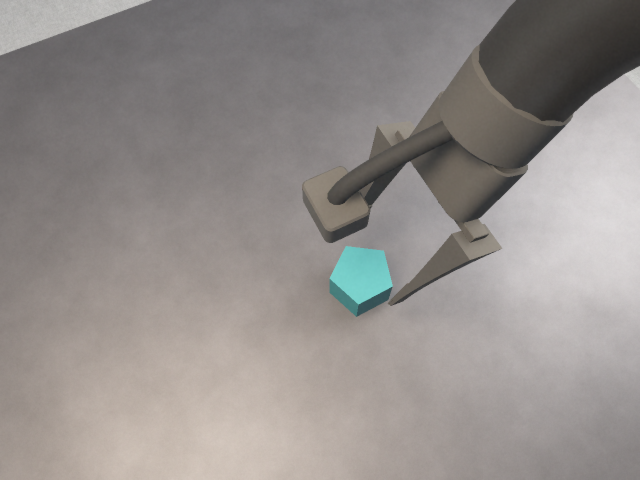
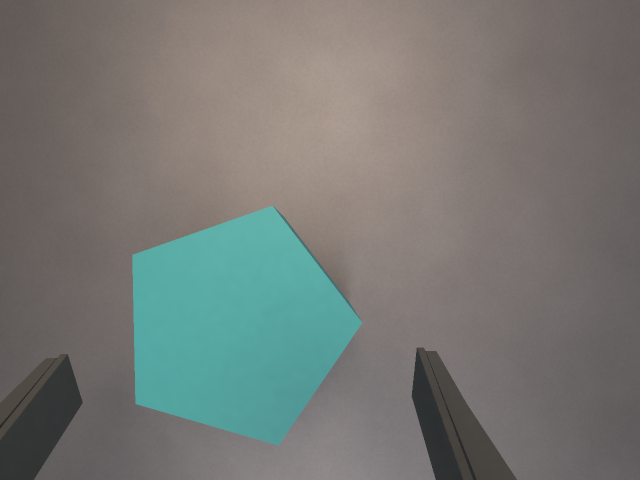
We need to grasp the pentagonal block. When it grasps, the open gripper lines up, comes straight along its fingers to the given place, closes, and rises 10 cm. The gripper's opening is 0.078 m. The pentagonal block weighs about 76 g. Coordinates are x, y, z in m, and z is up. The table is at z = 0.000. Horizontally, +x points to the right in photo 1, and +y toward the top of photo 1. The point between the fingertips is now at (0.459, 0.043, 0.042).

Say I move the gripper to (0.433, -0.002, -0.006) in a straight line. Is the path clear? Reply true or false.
false
